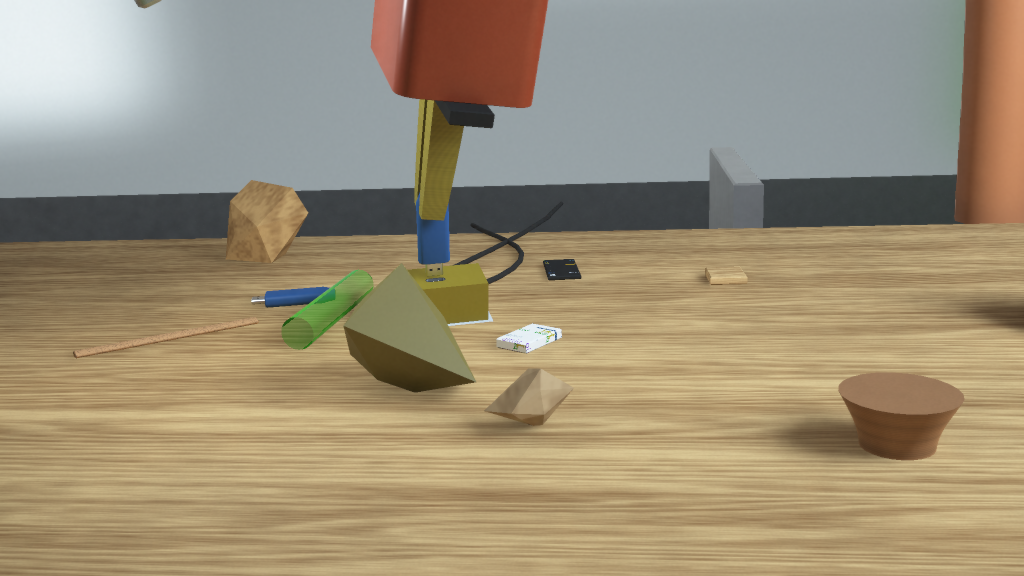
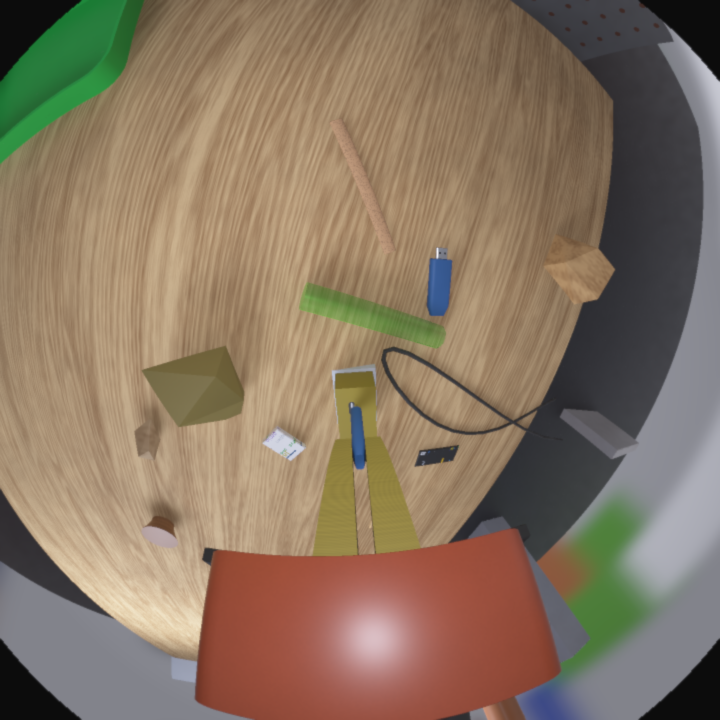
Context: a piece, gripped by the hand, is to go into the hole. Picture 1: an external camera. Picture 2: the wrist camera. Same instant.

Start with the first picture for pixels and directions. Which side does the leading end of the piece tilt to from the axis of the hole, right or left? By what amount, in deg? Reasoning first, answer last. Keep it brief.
Leading end at (434, 274)
20 mm back along its center line: (433, 235)
If it were straight, that would be at (433, 235)
The difference has a component of 0.0 px right
At about 2.17 px/mm, that's 0.0 / 2.17 = 0.0 mm
Its rear end leans asin(0.0 / 20) = 0° that way
Answer: 0°
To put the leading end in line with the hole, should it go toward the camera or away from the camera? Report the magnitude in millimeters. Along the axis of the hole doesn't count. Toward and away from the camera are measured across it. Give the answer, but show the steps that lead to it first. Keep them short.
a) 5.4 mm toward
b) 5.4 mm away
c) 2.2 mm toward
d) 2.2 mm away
The first picture: leading end at (434, 274), hole at (435, 279)
The second picture: leading end at (355, 409), hole at (351, 408)
Let g be the gap along the axis, d the offset away from the first picture's camera, and s the offset to the right in the first picture
s ≈ -0.4 mm
In the first picture it looks 2.4 mm out along the axis: 0.9 g + 0.43 d = 2.4
In the second picture it looks 2.2 mm across the axis (right is positive): 0.99 d - 0.13 s = 2.2
Solving: g = 1.6 mm, d = 2.2 mm
Answer: c
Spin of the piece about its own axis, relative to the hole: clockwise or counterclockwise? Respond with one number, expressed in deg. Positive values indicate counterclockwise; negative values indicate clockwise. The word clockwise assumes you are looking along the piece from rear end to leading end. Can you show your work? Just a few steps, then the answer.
Across its leading end, its midline runs from (425, 275) to (443, 274)
Matched to the hole, that would run from (425, 275) to (443, 274)
So it's rolled about 0°
Answer: 0
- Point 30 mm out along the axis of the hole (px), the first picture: (433, 220)
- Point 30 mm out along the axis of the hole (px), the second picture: (353, 442)
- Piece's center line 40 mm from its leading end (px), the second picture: (359, 458)
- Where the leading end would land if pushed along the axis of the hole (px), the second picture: (355, 408)
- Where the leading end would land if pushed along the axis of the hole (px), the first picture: (434, 277)
